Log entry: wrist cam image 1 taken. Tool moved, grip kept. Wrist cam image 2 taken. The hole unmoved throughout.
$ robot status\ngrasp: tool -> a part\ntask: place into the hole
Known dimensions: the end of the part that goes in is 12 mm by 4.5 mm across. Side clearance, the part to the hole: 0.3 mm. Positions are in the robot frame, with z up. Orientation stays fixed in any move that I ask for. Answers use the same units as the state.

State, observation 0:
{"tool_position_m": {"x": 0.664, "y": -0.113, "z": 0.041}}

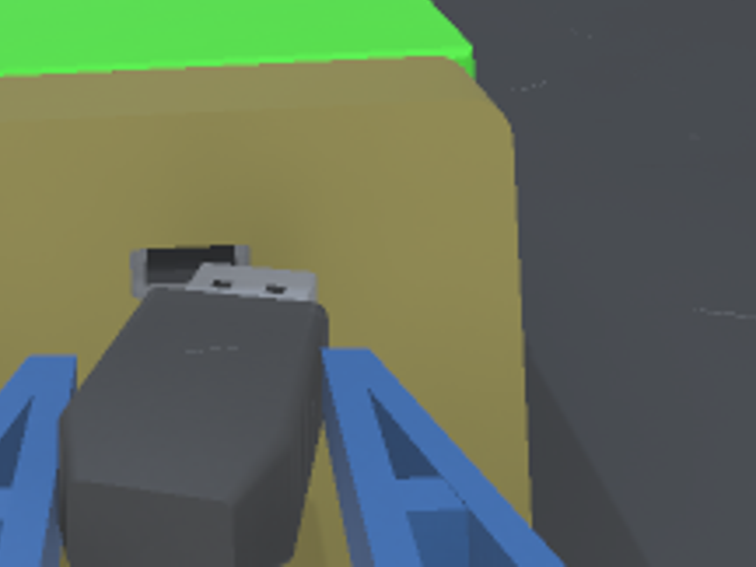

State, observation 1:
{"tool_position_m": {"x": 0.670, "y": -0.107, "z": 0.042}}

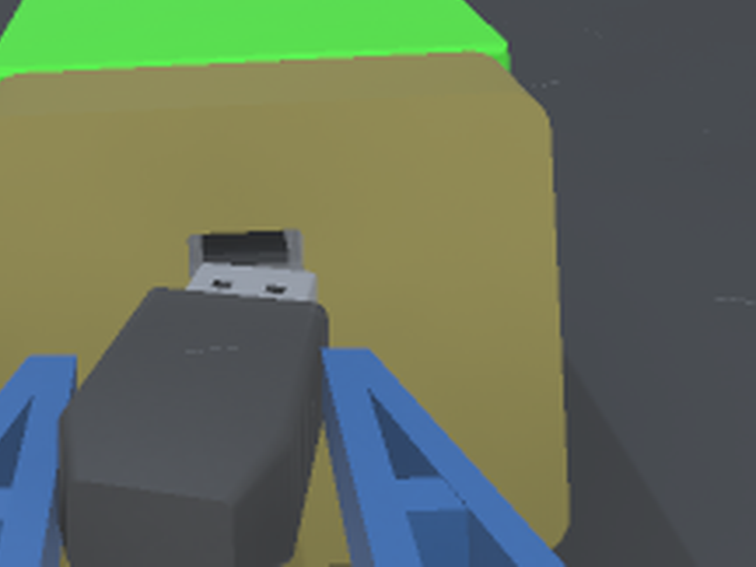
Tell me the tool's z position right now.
0.042
